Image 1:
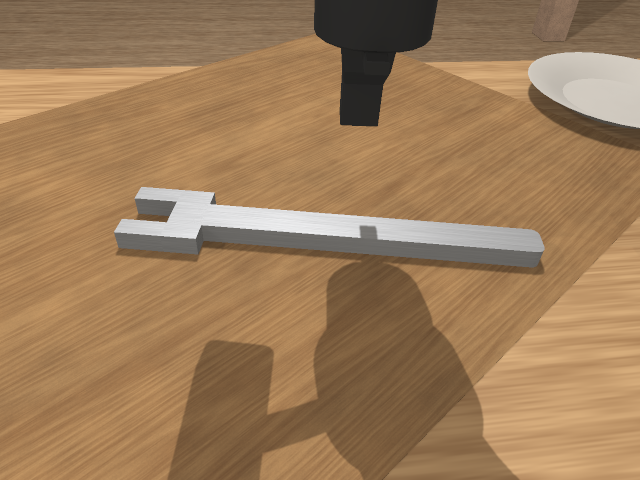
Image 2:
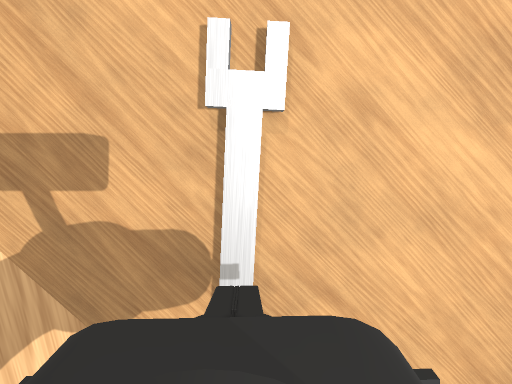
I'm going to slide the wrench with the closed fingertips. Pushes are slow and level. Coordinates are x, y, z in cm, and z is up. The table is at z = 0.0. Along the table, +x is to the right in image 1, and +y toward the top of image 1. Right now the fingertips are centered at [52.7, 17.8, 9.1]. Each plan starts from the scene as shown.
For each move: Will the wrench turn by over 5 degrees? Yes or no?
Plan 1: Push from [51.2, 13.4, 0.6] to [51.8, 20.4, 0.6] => Yes
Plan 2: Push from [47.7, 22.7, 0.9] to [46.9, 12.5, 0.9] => Yes
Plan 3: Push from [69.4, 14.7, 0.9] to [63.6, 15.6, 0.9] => No
